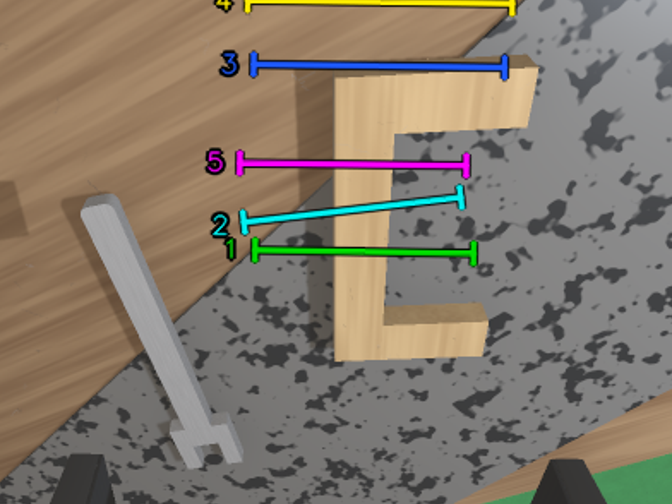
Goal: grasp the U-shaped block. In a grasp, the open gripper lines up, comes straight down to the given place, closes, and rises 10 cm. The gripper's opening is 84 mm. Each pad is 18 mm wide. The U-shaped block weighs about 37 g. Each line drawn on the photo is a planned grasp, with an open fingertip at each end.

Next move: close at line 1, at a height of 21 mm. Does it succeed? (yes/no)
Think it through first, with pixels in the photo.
Open fingertips: [255, 250] and [473, 253]
Way in: clear.
Between the pads: nothing. They close 8 mm short of it.
Answer: no
